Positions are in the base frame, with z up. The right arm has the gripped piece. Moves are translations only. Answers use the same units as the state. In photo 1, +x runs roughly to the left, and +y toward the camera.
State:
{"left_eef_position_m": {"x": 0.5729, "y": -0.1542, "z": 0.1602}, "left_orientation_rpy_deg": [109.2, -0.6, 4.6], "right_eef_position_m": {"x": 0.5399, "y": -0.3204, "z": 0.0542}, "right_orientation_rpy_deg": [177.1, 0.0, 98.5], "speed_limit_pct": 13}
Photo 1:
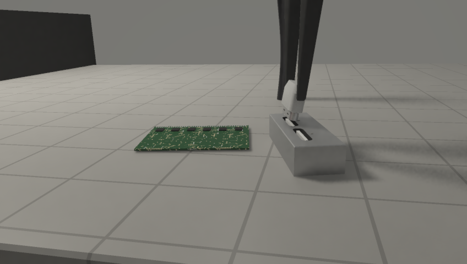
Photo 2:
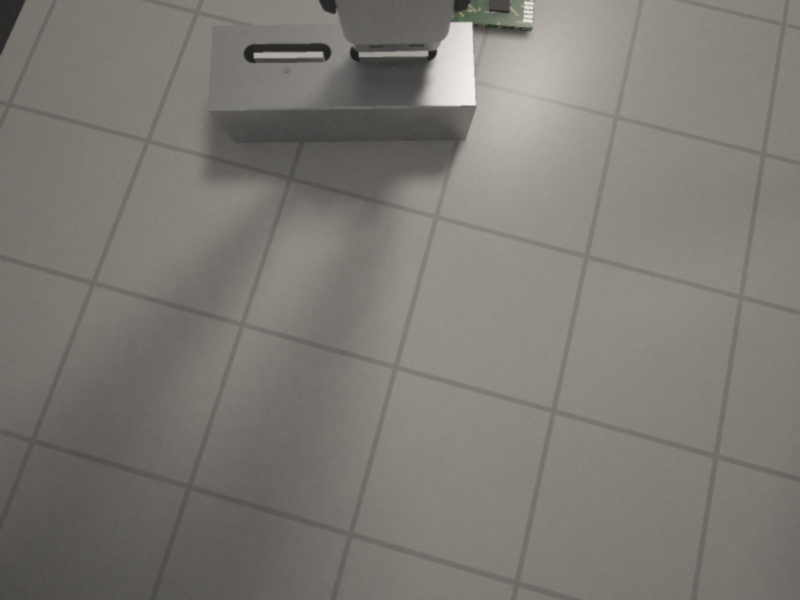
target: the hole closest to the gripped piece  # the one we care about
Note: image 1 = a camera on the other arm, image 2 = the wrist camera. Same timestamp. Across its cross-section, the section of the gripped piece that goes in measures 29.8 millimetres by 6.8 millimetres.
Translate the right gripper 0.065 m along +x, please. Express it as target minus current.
{"x": 0.0650, "y": 0.0000, "z": 0.0000}
